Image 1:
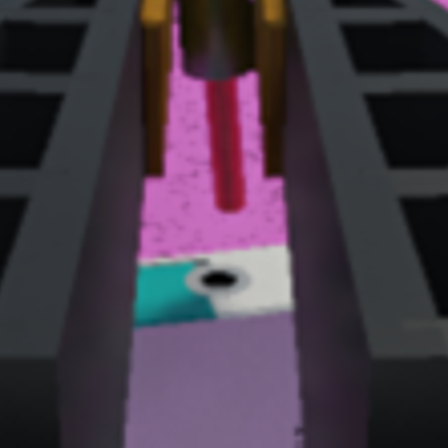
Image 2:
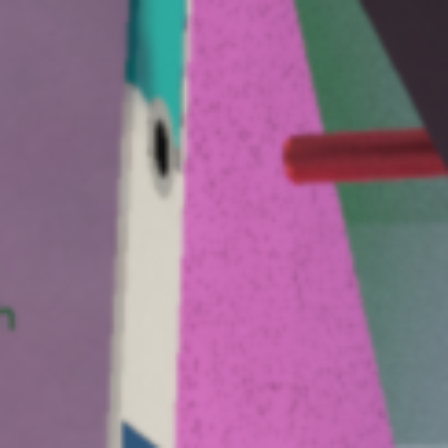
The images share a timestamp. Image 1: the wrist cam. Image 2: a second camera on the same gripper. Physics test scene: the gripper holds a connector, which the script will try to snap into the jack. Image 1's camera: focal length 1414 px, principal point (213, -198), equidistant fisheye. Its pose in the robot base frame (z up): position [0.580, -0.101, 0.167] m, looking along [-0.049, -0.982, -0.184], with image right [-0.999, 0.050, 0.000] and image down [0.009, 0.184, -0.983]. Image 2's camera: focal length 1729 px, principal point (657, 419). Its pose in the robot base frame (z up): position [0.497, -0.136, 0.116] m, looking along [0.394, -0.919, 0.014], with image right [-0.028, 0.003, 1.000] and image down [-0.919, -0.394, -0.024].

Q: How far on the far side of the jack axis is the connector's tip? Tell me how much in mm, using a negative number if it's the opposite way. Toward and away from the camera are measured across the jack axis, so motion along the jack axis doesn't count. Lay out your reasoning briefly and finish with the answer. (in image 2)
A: Image 2: tip at (285, 160), jack at (161, 148)
Image 1: tip at (231, 209), jack at (218, 280)
Let g be the gap along the axis, d the offset away from image 2's camera, and s the offset downward in image 2
s ≈ 1.1 mm
In image 2 it looks 9.3 mm out along the axis: 0.97 g + 0.26 d = 9.3
In image 1 it looks 1.4 mm across the axis (right is positive): -0.58 d + 0.82 s = 1.4
Solving: g = 9.8 mm, d = -0.9 mm
=> -0.9
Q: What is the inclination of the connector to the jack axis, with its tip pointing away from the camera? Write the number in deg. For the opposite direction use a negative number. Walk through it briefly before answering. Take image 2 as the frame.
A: If it were straight, the connector would be seen about 79° from end-on
It's seen about 84° from end-on
Its tail end leans 84 - 79 = 5° further from the camera, so its tip points nearer to the camera
=> -5
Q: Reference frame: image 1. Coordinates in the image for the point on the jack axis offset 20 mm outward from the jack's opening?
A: (219, 132)
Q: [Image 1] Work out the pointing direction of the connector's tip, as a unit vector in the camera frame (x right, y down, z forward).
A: [0.08, 0.99, 0.13]
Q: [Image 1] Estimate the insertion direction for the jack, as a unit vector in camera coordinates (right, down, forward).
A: [0.00, 0.98, 0.18]
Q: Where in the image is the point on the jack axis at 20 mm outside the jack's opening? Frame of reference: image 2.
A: (415, 142)
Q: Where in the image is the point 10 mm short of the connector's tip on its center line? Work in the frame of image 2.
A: (413, 153)
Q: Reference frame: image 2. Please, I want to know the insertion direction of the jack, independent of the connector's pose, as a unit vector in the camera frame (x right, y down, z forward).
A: [-1.00, 0.02, -0.01]
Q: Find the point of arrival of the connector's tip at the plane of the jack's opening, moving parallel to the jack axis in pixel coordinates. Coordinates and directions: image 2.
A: (159, 163)
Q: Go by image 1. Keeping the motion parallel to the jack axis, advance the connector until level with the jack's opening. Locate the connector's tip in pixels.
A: (230, 280)
